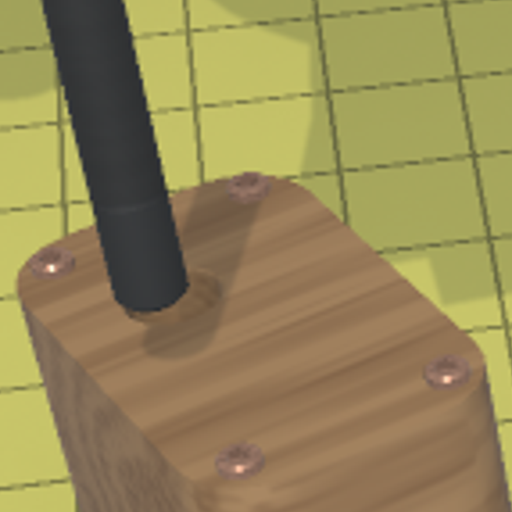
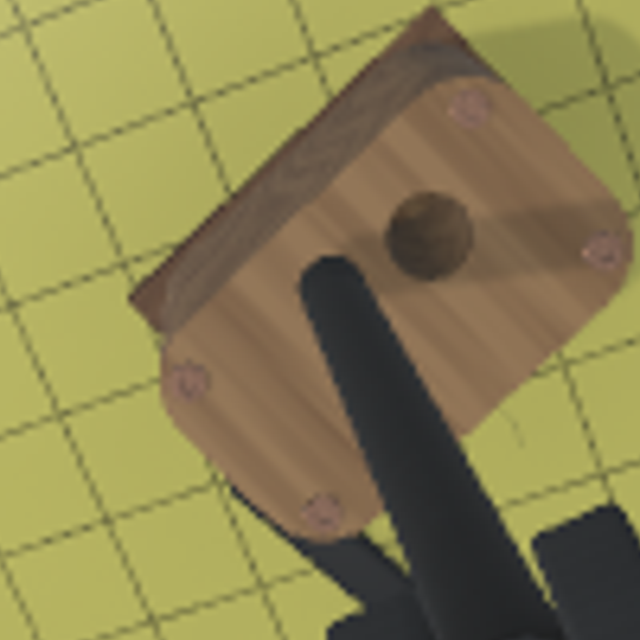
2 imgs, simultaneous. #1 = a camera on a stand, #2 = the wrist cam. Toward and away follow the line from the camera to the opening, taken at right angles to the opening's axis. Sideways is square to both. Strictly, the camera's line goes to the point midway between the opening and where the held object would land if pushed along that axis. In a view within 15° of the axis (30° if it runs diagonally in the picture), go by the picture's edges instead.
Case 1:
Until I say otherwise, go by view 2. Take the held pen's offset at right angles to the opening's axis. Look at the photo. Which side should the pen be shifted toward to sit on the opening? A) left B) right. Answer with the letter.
B
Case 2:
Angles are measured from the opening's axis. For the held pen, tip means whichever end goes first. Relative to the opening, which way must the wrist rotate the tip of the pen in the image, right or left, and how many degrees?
Right, 2 degrees
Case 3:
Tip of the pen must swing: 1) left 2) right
2
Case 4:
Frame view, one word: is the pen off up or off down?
down
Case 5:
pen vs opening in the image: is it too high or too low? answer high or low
low
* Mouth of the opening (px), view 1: (172, 295)
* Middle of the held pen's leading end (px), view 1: (153, 297)
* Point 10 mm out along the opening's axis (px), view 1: (153, 220)
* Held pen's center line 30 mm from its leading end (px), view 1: (93, 48)
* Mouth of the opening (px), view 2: (430, 237)
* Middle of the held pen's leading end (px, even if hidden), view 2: (330, 285)
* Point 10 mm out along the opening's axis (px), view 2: (439, 252)
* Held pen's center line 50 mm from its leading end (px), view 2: (379, 387)
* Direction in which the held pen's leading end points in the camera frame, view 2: [-0.06, -0.30, 0.95]
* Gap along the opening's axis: 9 mm
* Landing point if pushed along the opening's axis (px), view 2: (326, 272)
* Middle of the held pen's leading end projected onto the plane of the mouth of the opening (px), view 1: (170, 363)
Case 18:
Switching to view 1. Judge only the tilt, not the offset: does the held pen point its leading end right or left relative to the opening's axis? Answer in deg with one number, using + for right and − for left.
-1
